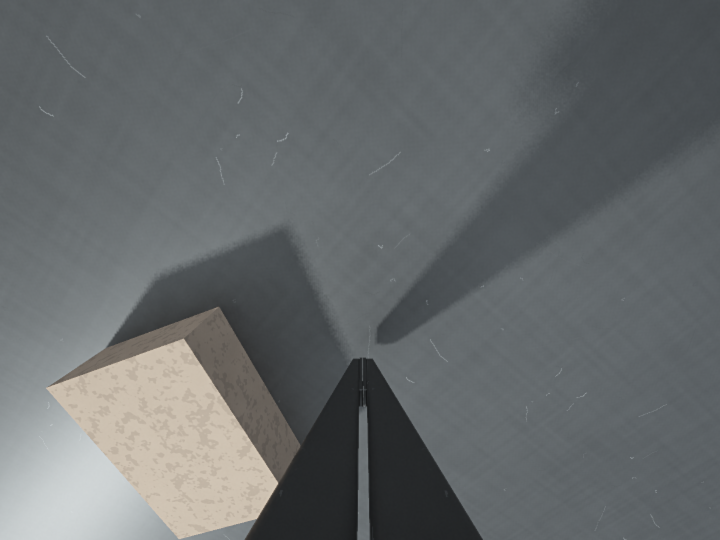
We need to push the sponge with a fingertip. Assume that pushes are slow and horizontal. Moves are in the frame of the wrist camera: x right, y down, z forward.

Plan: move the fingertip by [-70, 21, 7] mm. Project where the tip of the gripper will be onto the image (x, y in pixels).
[211, 404]

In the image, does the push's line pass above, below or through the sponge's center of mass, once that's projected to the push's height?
Above it

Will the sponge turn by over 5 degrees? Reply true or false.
true

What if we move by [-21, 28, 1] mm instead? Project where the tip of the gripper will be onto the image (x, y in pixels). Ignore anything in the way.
[314, 428]
